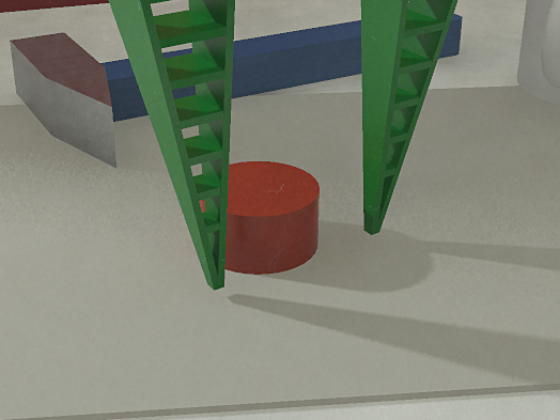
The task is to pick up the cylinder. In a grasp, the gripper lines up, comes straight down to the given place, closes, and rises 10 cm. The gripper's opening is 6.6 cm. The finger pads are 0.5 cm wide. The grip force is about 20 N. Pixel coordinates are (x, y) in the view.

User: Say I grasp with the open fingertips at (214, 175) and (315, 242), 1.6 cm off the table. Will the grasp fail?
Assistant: No
